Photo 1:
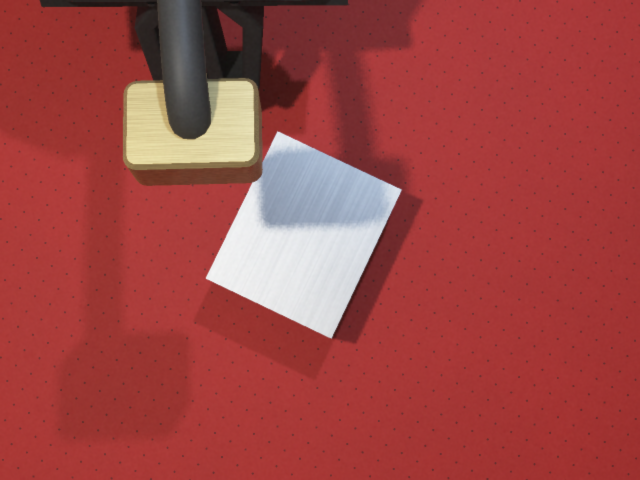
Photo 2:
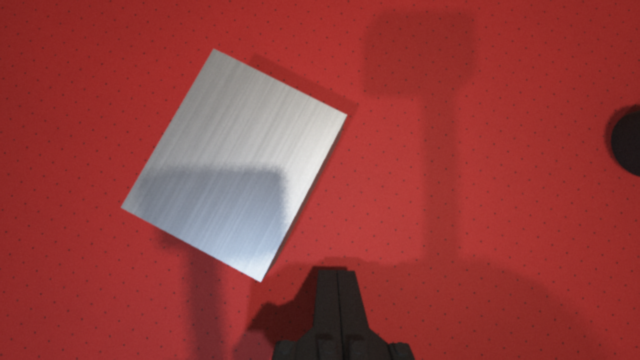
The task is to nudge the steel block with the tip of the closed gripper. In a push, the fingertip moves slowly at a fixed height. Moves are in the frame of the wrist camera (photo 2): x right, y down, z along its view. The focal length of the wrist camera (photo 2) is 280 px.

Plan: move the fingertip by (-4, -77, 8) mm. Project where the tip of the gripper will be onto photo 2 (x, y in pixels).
(326, 132)

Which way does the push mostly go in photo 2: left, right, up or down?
up

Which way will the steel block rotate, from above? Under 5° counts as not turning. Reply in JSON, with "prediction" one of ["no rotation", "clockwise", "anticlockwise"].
{"prediction": "anticlockwise"}
